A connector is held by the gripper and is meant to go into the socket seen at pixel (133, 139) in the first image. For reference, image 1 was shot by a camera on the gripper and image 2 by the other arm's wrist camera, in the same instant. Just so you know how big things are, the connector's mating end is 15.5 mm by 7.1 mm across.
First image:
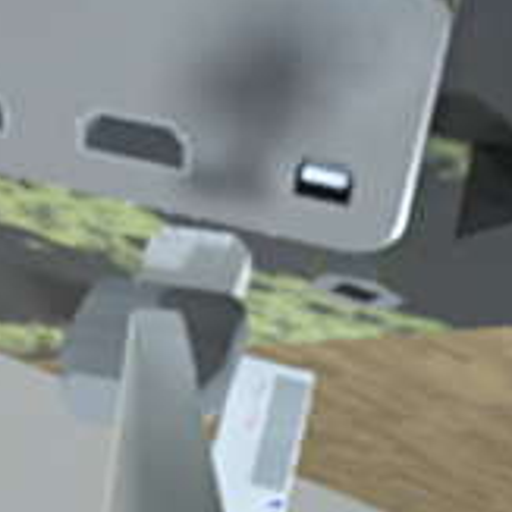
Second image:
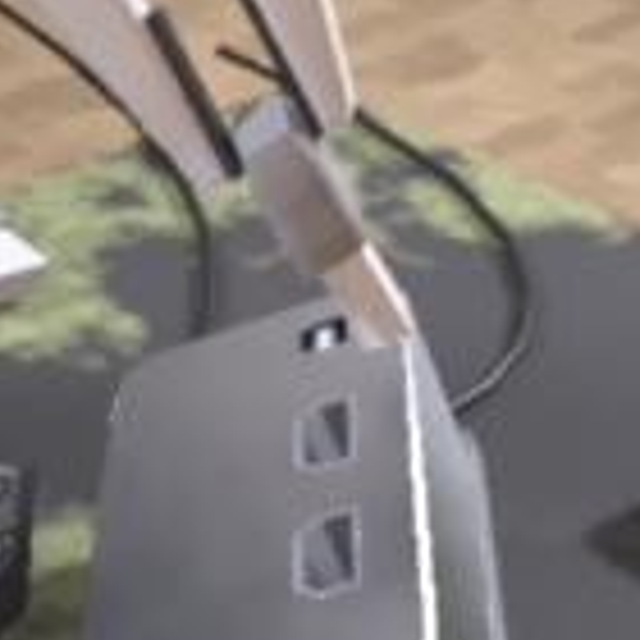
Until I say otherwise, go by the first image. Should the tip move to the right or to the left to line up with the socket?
left

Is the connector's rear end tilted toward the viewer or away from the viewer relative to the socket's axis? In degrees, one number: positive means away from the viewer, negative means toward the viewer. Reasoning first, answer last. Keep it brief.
Tip at (199, 249)
10 mm back along its center line: (182, 286)
If it were straight, that would be at (182, 294)
The difference has a component of 6.8 px toward the viewer
At about 4.76 px/mm, that's 6.8 / 4.76 = 1.4 mm
Its rear end leans asin(1.4 / 10) = 8° that way, so its tip points away from the viewer
So: -8

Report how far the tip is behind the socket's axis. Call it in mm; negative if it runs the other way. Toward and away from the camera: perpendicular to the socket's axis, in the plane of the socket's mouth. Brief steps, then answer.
The first image: tip at (199, 249), socket at (133, 139)
The second image: tip at (383, 322), socket at (324, 434)
Let g be the gap along the axis, d the offset away from the first image's camera, and s the offset to the right in the first image
s ≈ 15.8 mm
In the first image it looks 10.3 mm out along the axis: 0.66 g + 0.75 d - 0.05 s = 10.3
In the second image it looks 11.9 mm out along the axis: 0.86 g - 0.23 d + 0.46 s = 11.9
Solving: g = 7.6 mm, d = 8.1 mm
So: +8.1

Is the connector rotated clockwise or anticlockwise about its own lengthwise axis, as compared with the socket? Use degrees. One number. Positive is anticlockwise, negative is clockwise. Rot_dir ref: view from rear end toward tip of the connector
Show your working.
Across its tip, its midline runs from (150, 243) to (250, 255)
Matched to the socket, that would run from (150, 237) to (249, 261)
So it's rolled about 8° anticlockwise
So: +8
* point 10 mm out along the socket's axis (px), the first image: (113, 180)
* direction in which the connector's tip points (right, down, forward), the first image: [0.28, -0.50, 0.82]
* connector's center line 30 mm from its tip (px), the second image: (283, 161)
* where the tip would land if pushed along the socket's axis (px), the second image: (399, 364)
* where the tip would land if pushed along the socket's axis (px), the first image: (212, 216)
